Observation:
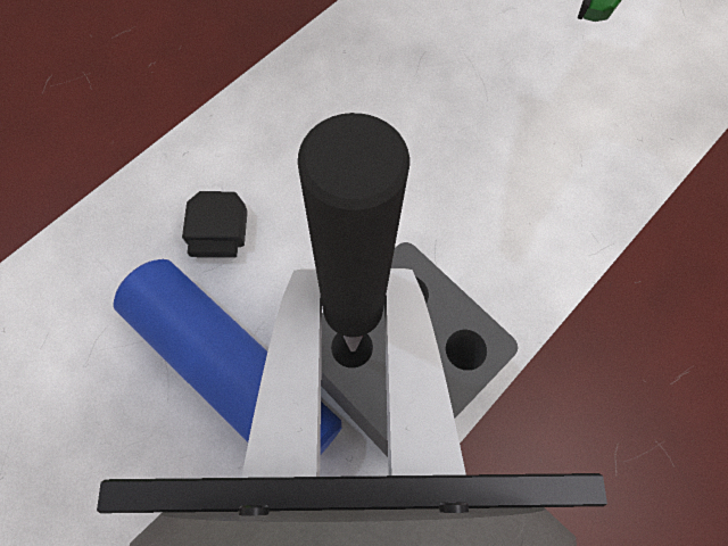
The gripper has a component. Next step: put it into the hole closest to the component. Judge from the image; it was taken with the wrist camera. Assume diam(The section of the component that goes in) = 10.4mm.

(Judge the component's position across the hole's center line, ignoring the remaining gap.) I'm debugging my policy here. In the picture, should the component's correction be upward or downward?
Upward
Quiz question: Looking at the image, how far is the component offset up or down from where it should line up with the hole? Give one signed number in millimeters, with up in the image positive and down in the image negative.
-2 mm
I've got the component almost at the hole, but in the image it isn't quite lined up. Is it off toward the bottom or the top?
bottom
